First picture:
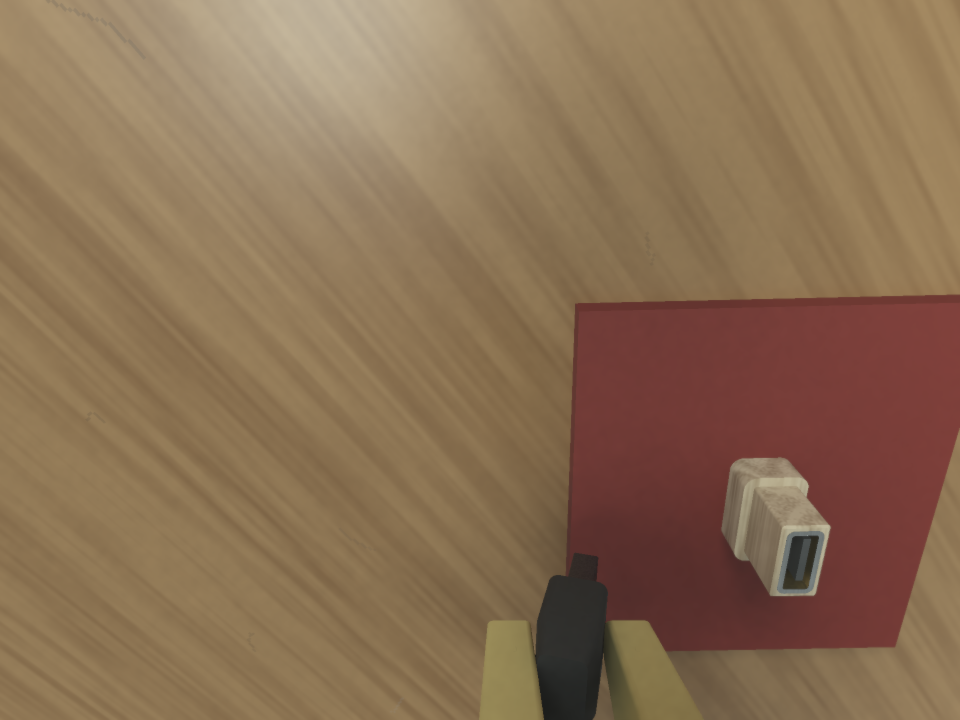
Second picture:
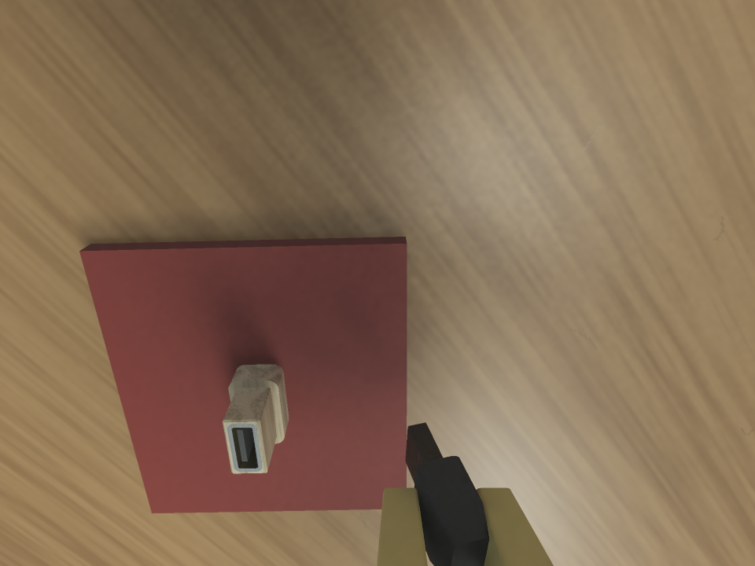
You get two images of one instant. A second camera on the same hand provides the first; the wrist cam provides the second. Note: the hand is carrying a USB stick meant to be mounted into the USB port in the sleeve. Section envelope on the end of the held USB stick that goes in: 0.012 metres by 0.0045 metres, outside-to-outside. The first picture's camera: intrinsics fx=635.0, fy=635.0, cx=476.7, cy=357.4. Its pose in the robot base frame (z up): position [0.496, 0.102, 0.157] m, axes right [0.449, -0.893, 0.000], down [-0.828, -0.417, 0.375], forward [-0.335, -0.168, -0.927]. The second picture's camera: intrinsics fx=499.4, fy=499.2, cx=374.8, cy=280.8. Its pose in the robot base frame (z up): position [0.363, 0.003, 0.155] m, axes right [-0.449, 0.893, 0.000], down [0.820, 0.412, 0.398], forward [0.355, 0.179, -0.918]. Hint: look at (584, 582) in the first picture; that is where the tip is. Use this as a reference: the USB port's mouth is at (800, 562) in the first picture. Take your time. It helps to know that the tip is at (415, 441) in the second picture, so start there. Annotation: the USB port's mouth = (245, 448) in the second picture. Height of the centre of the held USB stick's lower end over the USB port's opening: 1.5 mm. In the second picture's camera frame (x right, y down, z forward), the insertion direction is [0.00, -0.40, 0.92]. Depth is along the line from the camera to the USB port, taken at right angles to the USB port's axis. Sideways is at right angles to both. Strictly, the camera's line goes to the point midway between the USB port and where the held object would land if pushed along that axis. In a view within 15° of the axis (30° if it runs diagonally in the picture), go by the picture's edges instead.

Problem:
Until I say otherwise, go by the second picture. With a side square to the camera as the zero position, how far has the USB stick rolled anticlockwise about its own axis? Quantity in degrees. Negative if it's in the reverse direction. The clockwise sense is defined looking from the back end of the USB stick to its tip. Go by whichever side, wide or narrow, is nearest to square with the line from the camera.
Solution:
-19
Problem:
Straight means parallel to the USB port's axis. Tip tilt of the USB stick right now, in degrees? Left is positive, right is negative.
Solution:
+17°
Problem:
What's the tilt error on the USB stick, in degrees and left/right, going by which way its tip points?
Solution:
17° left
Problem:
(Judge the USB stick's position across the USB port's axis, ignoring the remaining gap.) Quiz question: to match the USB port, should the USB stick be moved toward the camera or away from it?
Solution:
Away from it
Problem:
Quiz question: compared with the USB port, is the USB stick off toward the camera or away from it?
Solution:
Toward it
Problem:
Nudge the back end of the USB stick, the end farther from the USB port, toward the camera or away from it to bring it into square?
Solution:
Toward the camera
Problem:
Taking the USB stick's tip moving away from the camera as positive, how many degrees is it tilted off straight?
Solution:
-6°
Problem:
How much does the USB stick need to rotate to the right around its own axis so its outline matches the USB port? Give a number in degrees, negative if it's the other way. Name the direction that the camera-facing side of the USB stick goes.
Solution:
-1
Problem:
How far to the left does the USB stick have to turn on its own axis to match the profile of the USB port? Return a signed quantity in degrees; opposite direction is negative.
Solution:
1
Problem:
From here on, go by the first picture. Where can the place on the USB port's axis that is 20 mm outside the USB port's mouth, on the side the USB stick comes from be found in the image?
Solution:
(860, 648)
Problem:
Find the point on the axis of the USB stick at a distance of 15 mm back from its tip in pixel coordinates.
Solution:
(573, 633)
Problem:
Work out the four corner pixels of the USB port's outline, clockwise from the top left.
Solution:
(792, 535), (819, 535), (807, 589), (781, 589)
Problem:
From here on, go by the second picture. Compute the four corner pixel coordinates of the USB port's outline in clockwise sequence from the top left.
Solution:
(231, 427), (252, 427), (258, 468), (238, 468)
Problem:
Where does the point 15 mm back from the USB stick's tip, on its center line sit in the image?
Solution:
(439, 496)
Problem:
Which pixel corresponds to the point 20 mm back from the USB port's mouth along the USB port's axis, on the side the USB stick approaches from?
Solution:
(221, 518)
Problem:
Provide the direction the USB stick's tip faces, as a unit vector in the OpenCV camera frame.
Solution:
[-0.27, -0.50, 0.82]
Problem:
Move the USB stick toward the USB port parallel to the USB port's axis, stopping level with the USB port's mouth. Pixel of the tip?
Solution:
(414, 437)
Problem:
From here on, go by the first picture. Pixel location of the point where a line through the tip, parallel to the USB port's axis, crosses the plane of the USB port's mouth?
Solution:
(583, 577)
